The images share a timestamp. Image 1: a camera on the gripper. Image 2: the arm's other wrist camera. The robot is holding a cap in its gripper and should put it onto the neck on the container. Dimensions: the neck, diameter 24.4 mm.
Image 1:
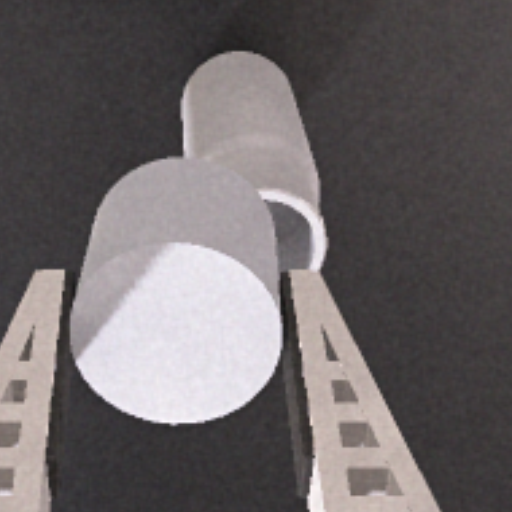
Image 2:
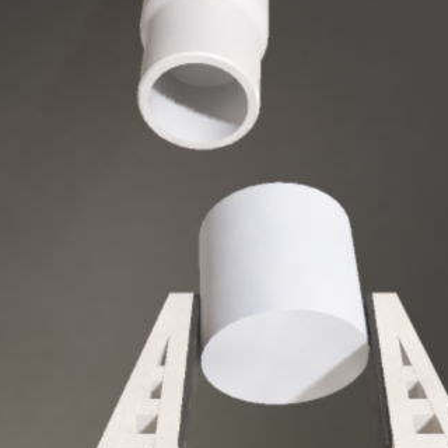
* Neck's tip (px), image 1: (262, 248)
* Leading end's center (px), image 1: (183, 241)
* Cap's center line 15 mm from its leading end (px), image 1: (179, 286)
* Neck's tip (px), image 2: (198, 104)
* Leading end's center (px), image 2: (274, 236)
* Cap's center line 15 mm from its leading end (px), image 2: (280, 296)
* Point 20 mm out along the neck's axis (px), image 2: (193, 174)
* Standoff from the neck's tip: 23.2 mm
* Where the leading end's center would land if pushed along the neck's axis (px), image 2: (274, 155)
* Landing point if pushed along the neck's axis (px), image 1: (181, 181)

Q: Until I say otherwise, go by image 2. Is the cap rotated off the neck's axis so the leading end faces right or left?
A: Left

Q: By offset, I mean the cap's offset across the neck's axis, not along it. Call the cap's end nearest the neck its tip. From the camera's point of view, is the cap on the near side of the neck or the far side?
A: The far side.

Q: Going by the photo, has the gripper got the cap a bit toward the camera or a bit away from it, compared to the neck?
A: A bit away from the camera, 12.7 mm.

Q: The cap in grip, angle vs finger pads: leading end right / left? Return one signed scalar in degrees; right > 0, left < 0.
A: -3

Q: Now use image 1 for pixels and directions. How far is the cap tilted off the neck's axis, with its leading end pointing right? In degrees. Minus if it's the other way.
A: 3

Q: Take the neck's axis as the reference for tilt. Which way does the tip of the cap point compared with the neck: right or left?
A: Right

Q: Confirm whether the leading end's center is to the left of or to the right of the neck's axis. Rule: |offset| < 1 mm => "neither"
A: Left
